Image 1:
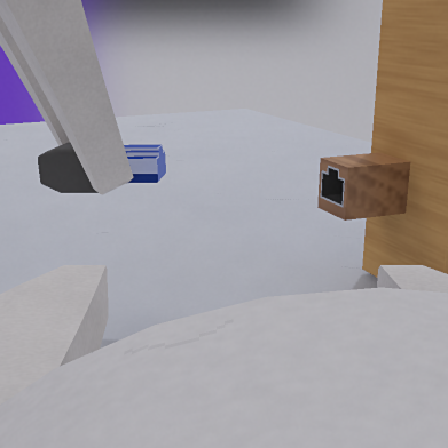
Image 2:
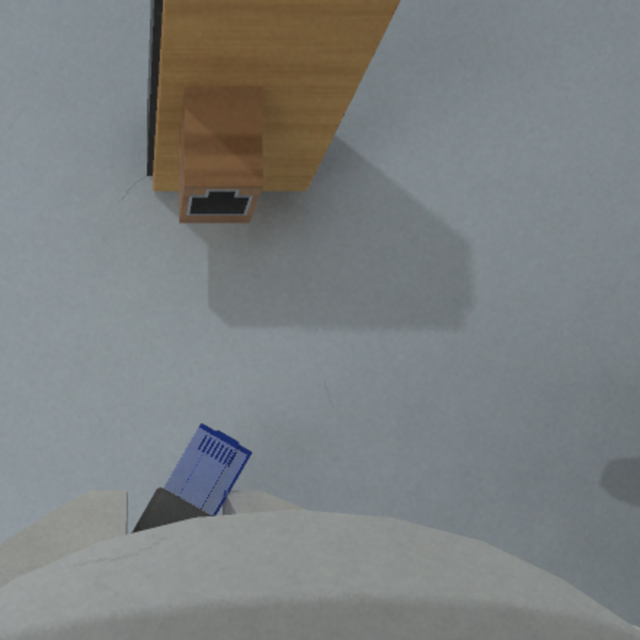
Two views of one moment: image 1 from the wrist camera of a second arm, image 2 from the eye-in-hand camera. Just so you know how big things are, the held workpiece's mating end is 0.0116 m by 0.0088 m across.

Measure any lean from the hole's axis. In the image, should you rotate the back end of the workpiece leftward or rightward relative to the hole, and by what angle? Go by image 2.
Rightward, 30°
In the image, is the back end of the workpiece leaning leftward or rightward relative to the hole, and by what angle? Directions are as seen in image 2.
Leftward, 30°
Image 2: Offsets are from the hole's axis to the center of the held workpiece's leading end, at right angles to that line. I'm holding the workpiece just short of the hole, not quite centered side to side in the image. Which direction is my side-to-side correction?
Leftward.
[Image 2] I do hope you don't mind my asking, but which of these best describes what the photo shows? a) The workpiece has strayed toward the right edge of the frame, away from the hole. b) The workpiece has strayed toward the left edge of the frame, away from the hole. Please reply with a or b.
a
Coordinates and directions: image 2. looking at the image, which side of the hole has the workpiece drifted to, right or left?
right
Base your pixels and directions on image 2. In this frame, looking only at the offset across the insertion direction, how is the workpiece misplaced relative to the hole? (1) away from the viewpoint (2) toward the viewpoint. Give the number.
2
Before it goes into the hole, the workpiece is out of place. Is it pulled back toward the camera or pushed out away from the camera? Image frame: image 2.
Pulled back
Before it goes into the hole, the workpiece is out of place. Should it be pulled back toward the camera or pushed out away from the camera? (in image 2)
Pushed out
